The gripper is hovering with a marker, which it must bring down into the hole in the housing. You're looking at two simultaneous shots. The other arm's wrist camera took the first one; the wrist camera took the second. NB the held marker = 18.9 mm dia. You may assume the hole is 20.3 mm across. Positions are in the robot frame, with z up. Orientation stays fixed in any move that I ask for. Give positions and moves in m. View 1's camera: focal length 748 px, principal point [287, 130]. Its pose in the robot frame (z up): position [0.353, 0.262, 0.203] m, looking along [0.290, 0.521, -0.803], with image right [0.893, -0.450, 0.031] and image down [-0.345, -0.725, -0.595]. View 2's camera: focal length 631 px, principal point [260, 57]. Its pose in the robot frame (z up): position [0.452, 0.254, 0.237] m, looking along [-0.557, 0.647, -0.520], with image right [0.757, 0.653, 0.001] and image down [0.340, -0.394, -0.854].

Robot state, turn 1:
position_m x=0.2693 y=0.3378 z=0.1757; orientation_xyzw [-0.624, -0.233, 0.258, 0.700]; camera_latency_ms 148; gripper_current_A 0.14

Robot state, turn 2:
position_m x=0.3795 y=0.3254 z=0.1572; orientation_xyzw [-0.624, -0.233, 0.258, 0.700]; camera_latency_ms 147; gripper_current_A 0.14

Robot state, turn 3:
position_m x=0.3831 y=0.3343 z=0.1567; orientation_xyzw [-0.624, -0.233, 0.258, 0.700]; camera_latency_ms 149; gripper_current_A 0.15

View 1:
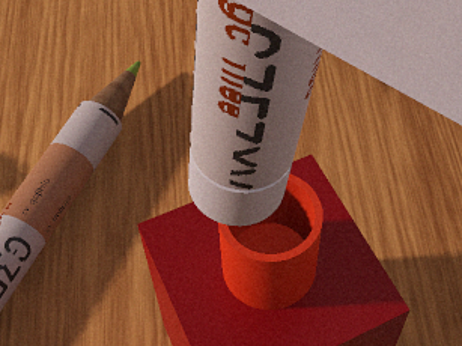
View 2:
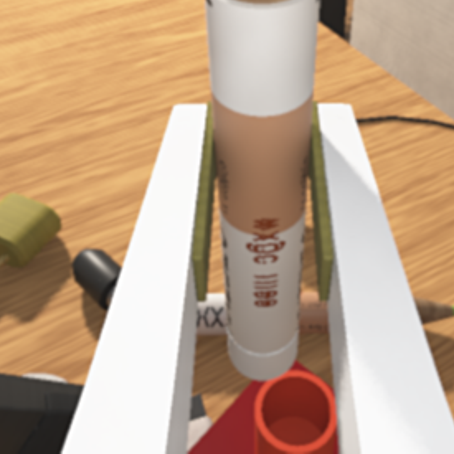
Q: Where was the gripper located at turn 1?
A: x=0.2693 y=0.3378 z=0.1757

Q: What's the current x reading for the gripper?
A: 0.3831 m

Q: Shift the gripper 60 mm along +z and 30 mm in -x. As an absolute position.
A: x=0.3531 y=0.3343 z=0.2167

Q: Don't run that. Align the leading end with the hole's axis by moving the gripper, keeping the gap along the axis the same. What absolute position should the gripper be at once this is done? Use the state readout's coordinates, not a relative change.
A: x=0.3926 y=0.3380 z=0.1567
